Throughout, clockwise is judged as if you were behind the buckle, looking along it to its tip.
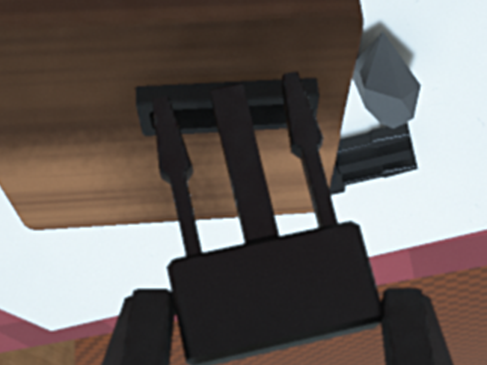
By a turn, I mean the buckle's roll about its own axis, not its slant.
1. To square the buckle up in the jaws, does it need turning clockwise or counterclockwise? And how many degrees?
2° counterclockwise
